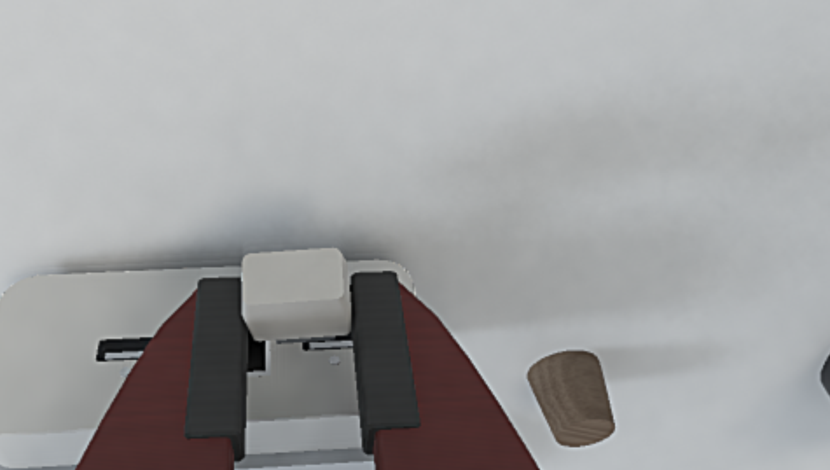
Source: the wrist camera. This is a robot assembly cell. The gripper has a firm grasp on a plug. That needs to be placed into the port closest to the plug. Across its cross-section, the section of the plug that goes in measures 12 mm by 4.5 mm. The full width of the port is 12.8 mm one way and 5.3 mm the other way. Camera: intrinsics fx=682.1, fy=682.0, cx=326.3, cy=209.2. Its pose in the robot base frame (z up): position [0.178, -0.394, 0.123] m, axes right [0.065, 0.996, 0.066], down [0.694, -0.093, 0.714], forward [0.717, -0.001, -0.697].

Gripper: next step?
Tilt the plug's rear end 3° right and 17° farther from the camera, pivoting on its leading end. Shift the plug 6 mm right. Then slide it straight in.

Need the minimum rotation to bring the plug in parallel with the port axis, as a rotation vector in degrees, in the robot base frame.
[-1, -17, -4]

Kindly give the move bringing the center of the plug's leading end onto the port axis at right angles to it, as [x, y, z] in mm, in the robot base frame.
[0.4, 5.6, 0.0]

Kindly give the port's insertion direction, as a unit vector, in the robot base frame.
[1.00, -0.07, 0.00]
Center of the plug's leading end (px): (305, 331)
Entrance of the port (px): (332, 338)
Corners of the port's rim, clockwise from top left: (301, 329), (361, 326), (364, 347), (302, 351)
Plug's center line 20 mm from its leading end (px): (297, 298)
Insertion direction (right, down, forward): [-0.01, 0.70, 0.71]
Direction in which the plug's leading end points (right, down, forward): [0.04, 0.45, 0.89]
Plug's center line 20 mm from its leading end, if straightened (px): (304, 269)
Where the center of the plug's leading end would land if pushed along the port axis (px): (305, 339)
